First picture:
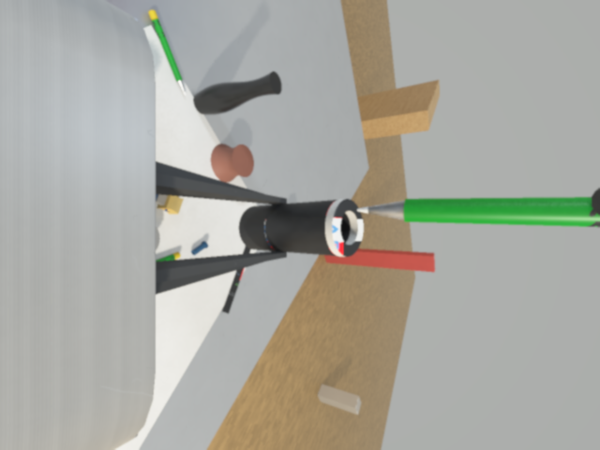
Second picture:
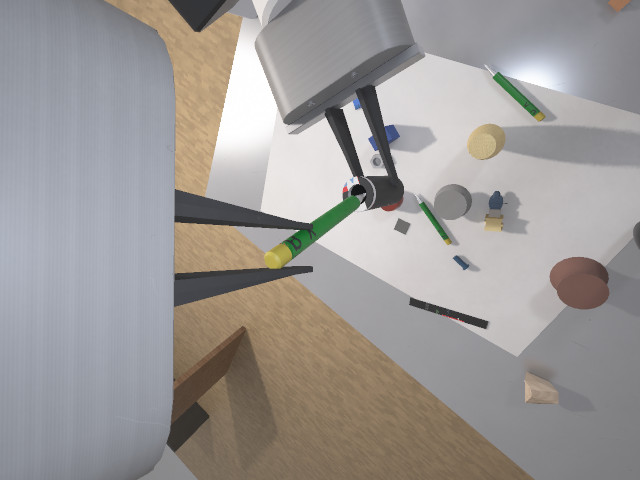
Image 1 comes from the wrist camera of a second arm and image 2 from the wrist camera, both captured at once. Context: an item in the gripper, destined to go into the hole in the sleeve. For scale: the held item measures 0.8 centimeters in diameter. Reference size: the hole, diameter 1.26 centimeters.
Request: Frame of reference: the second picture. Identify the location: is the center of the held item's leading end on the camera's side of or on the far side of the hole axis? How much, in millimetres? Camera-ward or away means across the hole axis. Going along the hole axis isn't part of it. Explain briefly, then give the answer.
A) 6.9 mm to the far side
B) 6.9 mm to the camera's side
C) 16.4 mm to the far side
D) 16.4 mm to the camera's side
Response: The second picture: leading end at (365, 193), hole at (357, 194)
The first picture: leading end at (357, 209), hole at (349, 227)
Let g be the gap along the axis, d the offset away from the second picture's camera, and s the offset downward in the second picture
s ≈ 0.1 mm
In the second picture it looks -4.9 mm out along the axis: 0.47 g + 0.88 d = -4.9
In the first picture it looks 2.9 mm out along the axis: 0.86 g - 0.11 d + 0.51 s = 2.9
Solving: g = 2.4 mm, d = -6.9 mm
Answer: B

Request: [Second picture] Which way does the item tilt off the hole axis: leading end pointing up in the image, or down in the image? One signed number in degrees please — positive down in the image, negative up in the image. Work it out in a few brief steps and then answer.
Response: Leading end at (365, 193)
50 mm back along its center line: (323, 224)
If it were straight, that would be at (317, 200)
The difference has a component of 25.1 px down in the image
At about 2.17 px/mm, that's 25.1 / 2.17 = 11.6 mm
Its back end leans asin(11.6 / 50) = 13° that way, so its leading end points up in the image
Answer: -13

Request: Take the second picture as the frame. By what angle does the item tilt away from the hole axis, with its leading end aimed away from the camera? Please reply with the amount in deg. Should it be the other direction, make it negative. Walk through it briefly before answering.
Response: Leading end at (365, 193)
50 mm back along its center line: (323, 224)
If it were straight, that would be at (317, 200)
The difference has a component of 1.1 px towards the camera
At about 1.77 px/mm, that's 1.1 / 1.77 = 0.6 mm
Its back end leans asin(0.6 / 50) = 1° that way, so its leading end points away from the camera
Answer: 1

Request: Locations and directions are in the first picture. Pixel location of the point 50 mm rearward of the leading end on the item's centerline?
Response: (525, 211)

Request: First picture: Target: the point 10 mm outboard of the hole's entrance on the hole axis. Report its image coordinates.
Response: (374, 227)

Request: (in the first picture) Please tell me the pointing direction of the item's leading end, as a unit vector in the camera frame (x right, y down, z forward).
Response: [-0.89, -0.04, 0.46]

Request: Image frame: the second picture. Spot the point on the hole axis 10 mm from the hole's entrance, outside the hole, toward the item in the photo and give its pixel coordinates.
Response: (349, 195)

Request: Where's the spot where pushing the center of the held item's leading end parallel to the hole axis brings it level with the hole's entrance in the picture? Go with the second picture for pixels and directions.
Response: (367, 193)

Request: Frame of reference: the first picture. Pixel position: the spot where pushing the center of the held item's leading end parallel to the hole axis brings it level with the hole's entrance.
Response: (351, 210)

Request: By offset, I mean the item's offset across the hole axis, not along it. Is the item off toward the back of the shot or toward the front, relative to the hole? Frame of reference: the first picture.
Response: Toward the back
